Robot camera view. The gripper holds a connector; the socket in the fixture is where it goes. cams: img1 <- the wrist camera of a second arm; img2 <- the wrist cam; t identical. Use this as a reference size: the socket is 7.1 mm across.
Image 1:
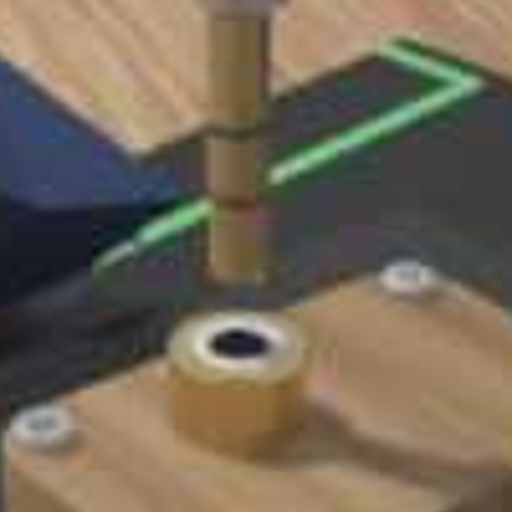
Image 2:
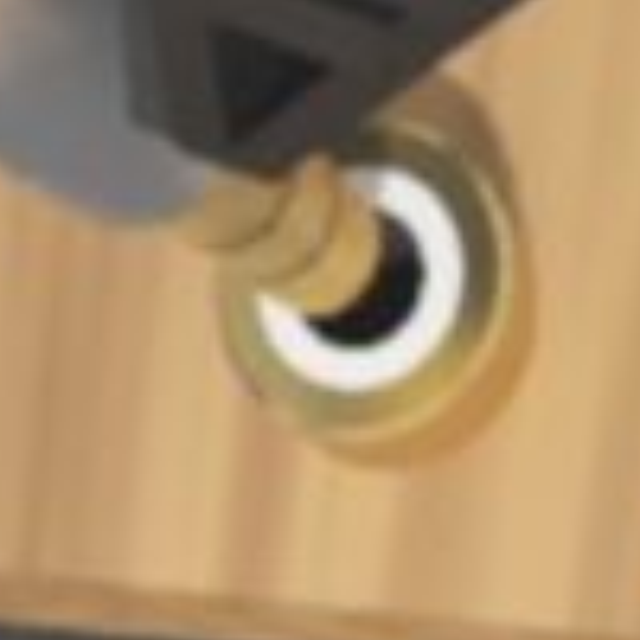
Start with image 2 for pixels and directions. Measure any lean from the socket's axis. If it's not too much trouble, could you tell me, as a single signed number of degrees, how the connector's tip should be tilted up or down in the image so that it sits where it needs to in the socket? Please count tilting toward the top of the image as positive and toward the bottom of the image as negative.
-3°
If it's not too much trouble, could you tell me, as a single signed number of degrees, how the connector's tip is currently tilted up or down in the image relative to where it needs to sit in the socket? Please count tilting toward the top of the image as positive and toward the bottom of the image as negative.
+3°
